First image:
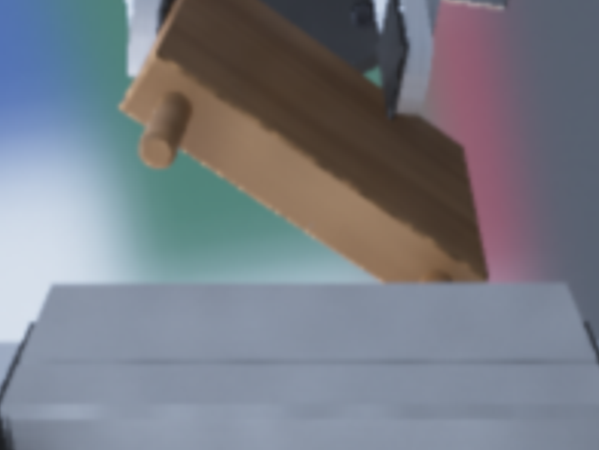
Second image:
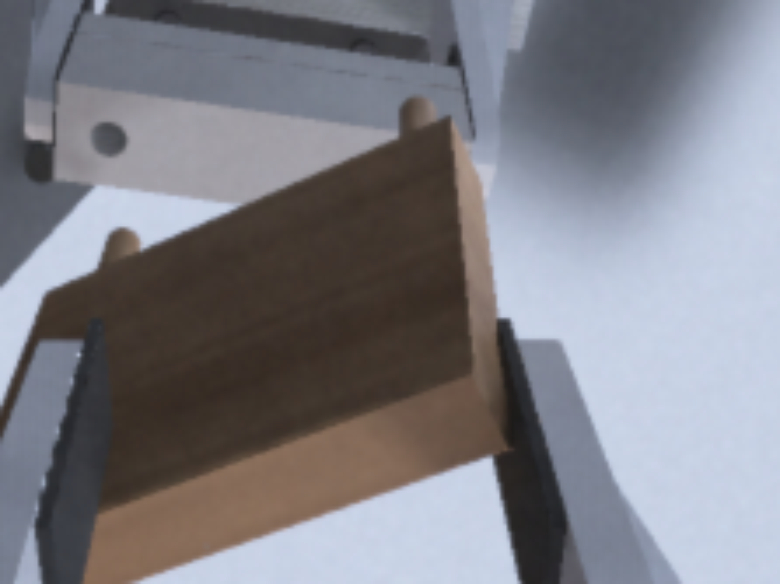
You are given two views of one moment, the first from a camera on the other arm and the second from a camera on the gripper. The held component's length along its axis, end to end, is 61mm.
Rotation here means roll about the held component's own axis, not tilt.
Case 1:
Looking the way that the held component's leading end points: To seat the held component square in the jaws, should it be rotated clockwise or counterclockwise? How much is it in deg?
clockwise, 26.5 degrees
